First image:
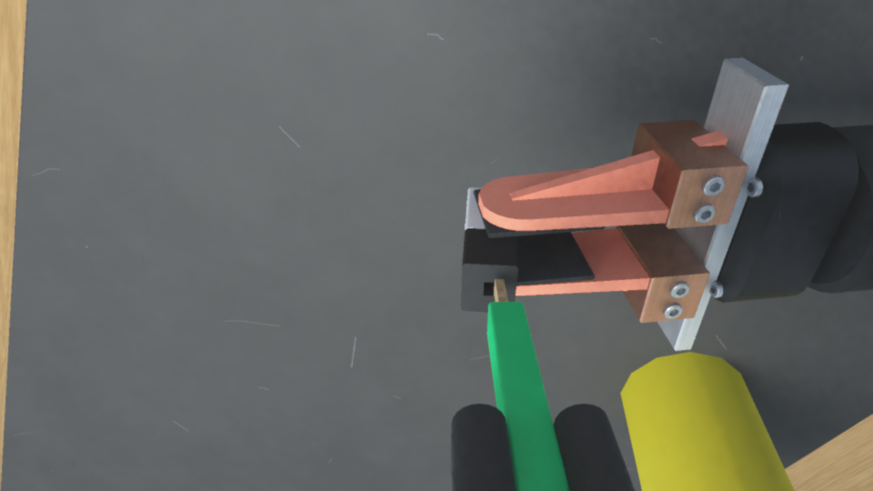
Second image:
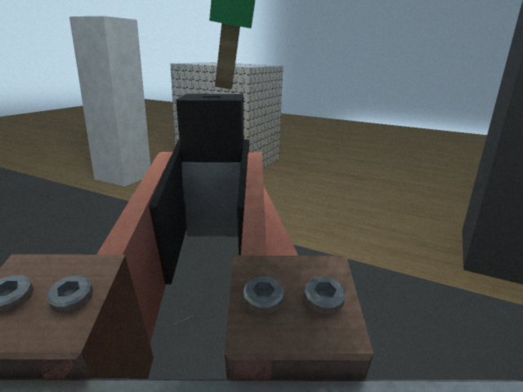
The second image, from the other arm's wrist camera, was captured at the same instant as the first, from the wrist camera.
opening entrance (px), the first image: (488, 289)
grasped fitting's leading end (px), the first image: (498, 286)
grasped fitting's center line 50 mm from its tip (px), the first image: (529, 449)
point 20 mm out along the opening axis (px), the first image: (487, 349)
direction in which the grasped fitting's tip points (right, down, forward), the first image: [0.00, -0.46, 0.89]
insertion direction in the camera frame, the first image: [0.09, -0.59, 0.80]
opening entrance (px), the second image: (211, 96)
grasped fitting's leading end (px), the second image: (223, 87)
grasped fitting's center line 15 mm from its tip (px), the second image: (231, 18)
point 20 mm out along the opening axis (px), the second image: (207, 6)
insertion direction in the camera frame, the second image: [-0.01, 0.93, 0.38]
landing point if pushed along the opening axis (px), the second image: (223, 98)
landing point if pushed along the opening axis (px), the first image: (498, 279)
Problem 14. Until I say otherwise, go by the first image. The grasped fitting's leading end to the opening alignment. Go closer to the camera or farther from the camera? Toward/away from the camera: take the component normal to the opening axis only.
farther
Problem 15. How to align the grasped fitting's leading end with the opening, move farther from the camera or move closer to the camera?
farther
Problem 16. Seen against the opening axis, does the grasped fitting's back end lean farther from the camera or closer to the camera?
closer
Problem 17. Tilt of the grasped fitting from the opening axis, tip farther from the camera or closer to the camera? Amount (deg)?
farther, 9°
